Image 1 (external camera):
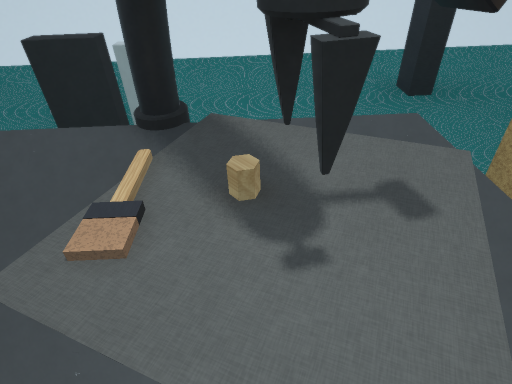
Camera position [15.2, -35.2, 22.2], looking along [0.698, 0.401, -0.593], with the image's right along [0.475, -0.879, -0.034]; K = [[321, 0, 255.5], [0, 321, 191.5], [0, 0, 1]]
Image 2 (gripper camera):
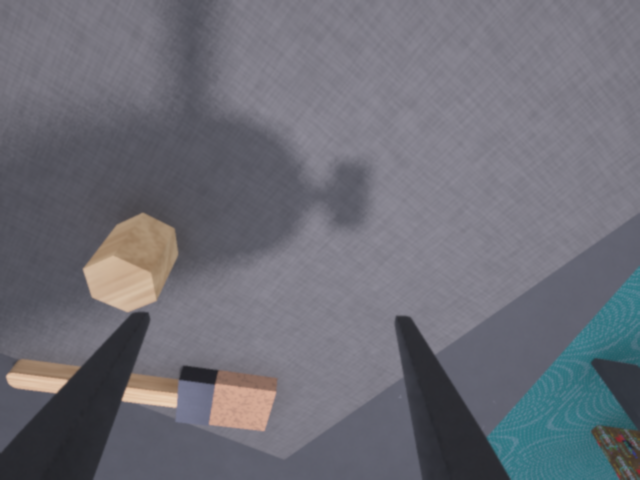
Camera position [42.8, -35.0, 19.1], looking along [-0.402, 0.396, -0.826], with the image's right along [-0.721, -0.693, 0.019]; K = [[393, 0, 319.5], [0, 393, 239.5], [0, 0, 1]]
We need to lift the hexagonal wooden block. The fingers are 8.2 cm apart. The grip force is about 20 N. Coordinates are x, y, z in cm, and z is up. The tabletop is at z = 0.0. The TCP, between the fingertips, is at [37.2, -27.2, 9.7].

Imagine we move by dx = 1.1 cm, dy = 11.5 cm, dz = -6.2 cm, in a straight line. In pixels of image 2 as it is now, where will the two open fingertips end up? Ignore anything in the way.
[64, 334] and [210, 336]

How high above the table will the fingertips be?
3.5 cm

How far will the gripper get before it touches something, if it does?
All the way

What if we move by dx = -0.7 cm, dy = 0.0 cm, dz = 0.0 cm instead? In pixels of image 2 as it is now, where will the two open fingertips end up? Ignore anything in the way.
[169, 326] and [408, 329]

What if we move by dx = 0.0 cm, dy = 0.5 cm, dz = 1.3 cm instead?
[125, 354] and [389, 357]

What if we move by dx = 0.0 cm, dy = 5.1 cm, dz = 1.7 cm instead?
[56, 429] and [293, 430]

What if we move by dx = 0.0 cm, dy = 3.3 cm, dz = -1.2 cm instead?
[115, 338] and [326, 341]

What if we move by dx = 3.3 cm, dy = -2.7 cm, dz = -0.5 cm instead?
[99, 197] and [389, 204]

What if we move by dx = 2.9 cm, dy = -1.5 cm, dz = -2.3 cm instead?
[119, 200] and [362, 206]

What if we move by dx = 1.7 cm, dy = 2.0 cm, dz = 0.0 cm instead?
[74, 322] and [319, 325]
